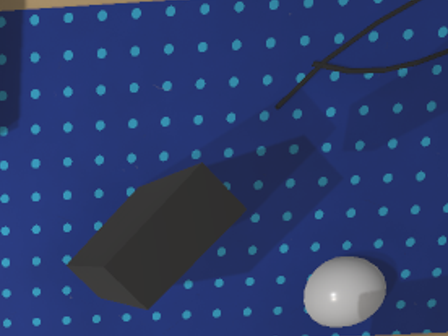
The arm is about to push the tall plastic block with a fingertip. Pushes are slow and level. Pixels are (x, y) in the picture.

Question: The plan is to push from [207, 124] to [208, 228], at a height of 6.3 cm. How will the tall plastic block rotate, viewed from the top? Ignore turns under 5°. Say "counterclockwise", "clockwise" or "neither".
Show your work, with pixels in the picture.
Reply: In the picture, it goes mostly down.
The center of mass is at [142, 241]. Projected to the push's height, it's at [153, 240].
The push's line passes right of the center of mass.
Pushing down, right of the center of mass, turns it clockwise.
Answer: clockwise
